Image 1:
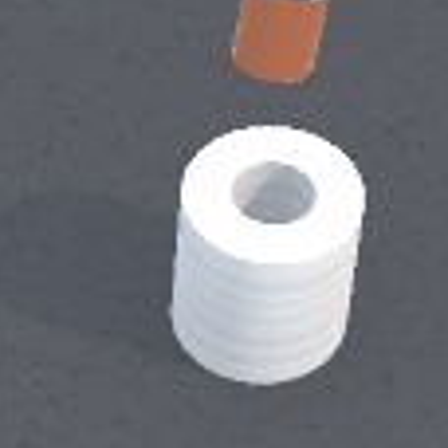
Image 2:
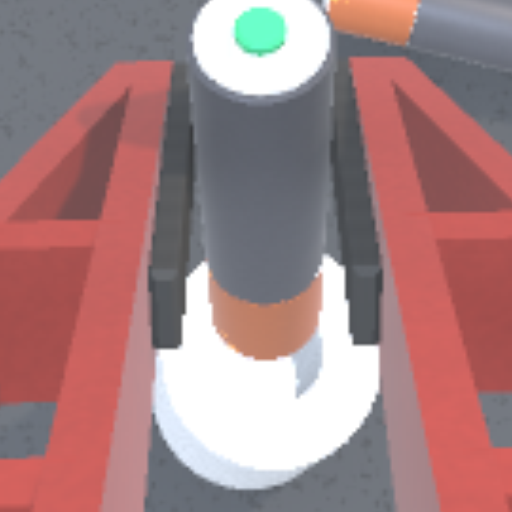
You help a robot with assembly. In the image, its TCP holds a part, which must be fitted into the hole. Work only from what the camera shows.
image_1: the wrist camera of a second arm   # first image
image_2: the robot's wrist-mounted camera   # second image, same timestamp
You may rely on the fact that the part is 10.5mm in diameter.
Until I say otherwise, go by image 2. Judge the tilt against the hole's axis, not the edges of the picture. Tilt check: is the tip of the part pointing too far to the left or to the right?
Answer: right

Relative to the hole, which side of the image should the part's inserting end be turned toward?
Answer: Left

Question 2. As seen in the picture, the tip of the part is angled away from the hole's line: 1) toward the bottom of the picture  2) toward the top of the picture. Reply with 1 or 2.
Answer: 1

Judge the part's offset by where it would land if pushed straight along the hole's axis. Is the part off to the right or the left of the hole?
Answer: It's off to the left.

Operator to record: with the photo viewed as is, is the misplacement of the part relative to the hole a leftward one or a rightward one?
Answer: Leftward
